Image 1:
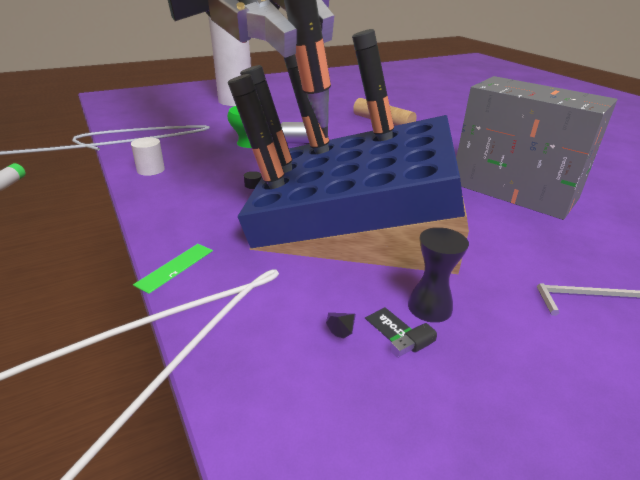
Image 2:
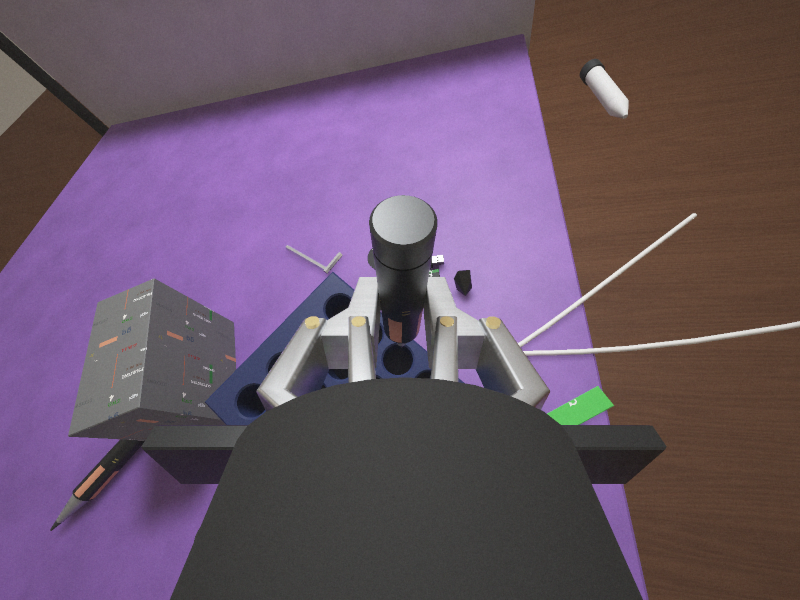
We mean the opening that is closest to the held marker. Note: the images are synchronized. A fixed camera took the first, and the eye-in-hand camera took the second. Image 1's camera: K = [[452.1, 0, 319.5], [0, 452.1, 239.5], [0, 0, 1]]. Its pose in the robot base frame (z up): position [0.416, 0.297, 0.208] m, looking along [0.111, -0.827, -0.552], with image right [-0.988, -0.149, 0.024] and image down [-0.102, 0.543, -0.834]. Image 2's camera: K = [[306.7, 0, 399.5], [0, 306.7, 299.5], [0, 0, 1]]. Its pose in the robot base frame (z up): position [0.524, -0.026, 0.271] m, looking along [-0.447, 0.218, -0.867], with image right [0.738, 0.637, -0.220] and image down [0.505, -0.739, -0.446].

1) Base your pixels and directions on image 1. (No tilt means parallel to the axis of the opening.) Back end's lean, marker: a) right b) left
a
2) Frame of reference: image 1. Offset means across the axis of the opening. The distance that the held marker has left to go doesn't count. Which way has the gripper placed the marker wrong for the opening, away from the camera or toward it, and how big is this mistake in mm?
Toward the camera, 5.3 mm.
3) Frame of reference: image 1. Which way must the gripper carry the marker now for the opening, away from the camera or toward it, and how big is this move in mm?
Away from the camera, 5.3 mm.
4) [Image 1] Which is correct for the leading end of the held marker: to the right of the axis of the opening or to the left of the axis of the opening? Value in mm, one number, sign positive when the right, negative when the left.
+0.2
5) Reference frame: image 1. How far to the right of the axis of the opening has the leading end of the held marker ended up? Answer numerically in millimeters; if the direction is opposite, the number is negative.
+0.2
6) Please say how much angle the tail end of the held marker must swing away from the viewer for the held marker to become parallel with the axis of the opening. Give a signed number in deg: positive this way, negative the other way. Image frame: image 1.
+8
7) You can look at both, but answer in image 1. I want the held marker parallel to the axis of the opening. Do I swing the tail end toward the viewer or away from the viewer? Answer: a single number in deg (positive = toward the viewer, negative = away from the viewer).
-8
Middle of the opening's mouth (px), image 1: [339, 185]
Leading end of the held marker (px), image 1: [326, 137]
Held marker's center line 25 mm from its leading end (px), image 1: [319, 103]
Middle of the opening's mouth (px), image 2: [397, 359]
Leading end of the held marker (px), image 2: [401, 345]
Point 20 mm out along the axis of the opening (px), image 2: [397, 357]
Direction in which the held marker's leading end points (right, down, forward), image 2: [0.00, 0.42, 0.91]
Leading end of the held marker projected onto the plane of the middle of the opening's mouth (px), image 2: [400, 352]
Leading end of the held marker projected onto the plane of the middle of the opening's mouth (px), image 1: [340, 188]
